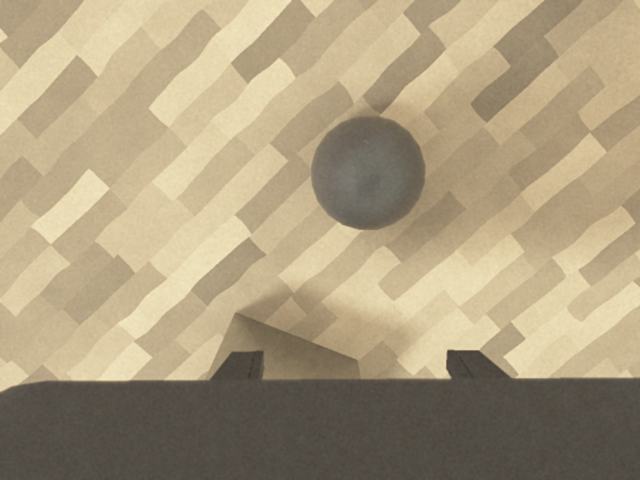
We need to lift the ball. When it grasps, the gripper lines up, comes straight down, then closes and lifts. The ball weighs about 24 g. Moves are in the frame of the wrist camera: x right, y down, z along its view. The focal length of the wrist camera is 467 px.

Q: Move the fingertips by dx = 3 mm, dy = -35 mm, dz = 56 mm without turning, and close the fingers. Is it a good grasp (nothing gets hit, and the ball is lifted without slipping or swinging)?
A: No

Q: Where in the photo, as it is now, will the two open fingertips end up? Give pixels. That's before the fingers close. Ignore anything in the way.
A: (290, 229) and (414, 229)

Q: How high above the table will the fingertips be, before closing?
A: 23 mm
